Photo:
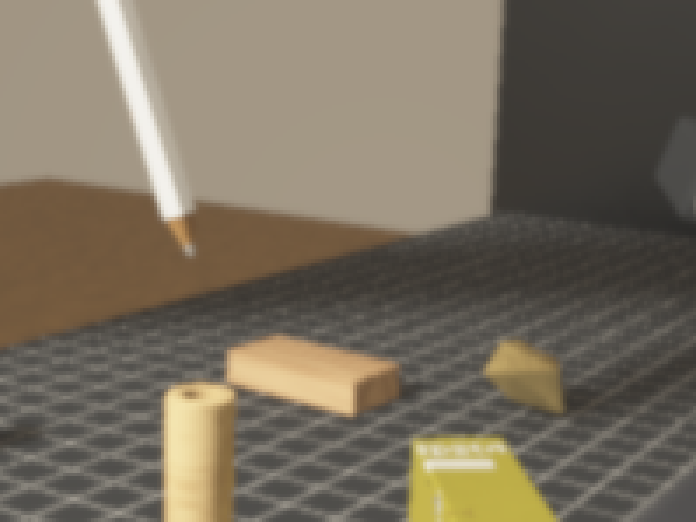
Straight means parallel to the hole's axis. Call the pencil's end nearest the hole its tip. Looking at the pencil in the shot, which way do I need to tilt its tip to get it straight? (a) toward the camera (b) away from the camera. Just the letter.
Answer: b
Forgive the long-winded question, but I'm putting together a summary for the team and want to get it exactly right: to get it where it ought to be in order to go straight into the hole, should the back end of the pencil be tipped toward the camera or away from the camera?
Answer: Toward
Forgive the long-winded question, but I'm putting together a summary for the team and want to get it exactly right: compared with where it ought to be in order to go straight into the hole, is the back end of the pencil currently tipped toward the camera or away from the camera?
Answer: Away
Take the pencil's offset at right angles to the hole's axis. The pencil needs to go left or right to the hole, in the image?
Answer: Right
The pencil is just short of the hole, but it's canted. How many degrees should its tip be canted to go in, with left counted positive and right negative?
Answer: +17°
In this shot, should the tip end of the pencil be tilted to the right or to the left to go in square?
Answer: It should be tilted to the left.
